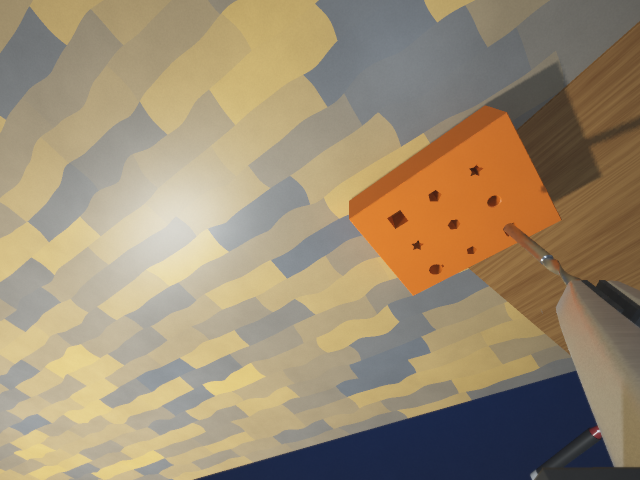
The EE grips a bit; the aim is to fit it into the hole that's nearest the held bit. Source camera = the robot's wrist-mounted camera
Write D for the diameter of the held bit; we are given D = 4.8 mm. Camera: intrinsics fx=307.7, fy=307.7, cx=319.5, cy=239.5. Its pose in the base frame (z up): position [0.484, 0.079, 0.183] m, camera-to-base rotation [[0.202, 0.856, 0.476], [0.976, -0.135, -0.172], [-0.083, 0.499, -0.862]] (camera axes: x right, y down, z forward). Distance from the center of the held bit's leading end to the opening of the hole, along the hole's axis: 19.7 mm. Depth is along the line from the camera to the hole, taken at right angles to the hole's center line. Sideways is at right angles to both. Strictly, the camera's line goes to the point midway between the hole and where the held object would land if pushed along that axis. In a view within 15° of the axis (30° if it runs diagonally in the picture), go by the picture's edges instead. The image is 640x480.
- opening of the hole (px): (494, 201)
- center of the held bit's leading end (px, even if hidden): (508, 227)
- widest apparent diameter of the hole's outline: 13 px
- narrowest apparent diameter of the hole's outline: 10 px
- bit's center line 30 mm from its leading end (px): (550, 262)
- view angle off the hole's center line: 33°
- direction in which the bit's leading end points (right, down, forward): [-0.01, -0.50, 0.87]
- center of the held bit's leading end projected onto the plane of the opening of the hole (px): (491, 210)

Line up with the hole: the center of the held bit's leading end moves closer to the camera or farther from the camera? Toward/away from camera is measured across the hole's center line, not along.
closer

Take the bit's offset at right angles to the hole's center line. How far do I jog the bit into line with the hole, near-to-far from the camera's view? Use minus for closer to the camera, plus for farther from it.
-3 mm

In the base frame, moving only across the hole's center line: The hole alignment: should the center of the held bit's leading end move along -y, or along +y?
+y

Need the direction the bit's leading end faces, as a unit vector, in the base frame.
[-0.01, -0.09, -1.00]

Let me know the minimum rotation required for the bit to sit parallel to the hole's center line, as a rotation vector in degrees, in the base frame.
[5, -1, 0]
